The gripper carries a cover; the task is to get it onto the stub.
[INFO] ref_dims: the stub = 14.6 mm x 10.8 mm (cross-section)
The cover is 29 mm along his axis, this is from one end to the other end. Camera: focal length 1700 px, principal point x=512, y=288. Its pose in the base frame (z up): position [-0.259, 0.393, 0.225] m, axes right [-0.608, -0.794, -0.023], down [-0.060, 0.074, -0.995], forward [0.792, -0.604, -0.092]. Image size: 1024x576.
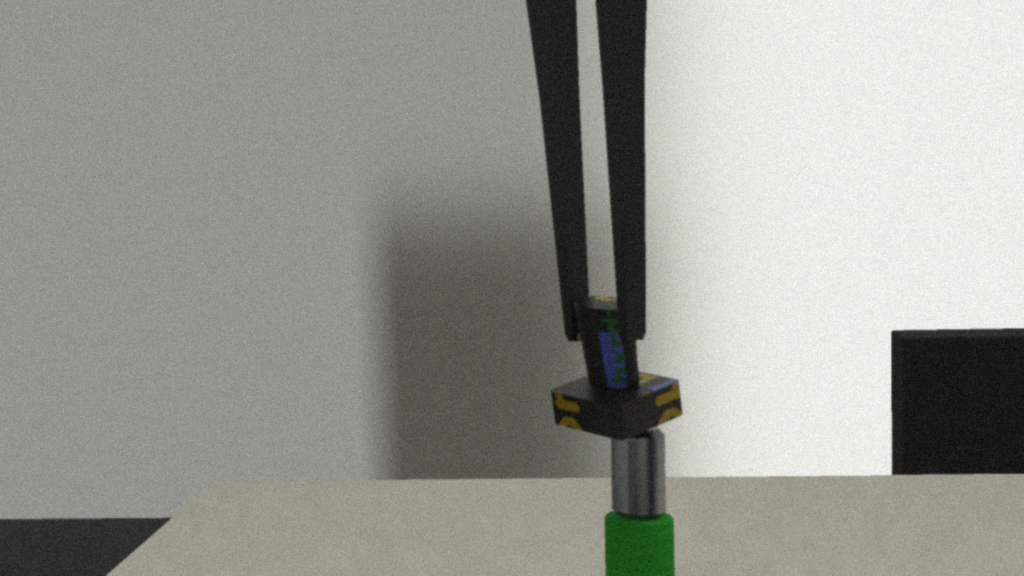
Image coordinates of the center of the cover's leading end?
x=618, y=419
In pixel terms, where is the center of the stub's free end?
x=637, y=427
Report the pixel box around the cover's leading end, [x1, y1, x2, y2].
[552, 398, 685, 441]
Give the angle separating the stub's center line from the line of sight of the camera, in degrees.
80
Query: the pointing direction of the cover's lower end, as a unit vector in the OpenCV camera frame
[0.14, 0.96, 0.24]
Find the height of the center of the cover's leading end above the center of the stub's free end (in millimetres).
3.0
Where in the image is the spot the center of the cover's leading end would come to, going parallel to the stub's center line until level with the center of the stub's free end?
x=618, y=431
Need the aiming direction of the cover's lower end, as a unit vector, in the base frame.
[0.05, -0.18, -0.98]
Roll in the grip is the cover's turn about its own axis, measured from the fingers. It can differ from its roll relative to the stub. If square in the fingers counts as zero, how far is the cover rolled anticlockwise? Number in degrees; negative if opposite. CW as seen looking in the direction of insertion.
4
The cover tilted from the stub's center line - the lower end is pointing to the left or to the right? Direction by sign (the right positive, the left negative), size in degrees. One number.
6
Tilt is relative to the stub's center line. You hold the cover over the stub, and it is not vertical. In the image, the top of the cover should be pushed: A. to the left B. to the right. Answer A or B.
B
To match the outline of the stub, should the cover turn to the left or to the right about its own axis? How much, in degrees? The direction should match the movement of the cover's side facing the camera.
1° left
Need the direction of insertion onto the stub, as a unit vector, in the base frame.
[0.00, 0.00, -1.00]
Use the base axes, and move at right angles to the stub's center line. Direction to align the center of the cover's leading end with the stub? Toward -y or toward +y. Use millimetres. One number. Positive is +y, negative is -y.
-7.5
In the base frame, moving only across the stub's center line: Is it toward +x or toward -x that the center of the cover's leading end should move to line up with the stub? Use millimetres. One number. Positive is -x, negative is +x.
-1.6
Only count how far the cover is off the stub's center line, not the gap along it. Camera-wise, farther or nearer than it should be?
Nearer
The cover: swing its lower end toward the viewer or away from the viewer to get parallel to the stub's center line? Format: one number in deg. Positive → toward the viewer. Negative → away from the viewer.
9
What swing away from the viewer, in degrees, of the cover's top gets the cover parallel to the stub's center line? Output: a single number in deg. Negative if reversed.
9
